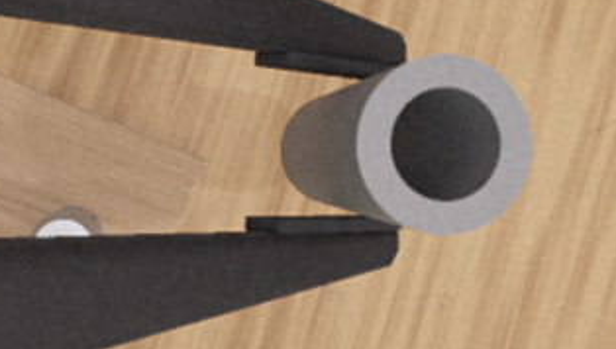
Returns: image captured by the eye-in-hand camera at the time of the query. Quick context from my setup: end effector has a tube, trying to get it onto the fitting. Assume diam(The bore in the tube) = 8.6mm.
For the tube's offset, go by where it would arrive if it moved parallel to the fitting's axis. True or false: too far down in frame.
False

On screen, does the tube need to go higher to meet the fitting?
No

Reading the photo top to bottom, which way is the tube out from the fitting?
Toward the top

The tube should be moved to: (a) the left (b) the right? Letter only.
a

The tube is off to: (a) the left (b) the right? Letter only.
b
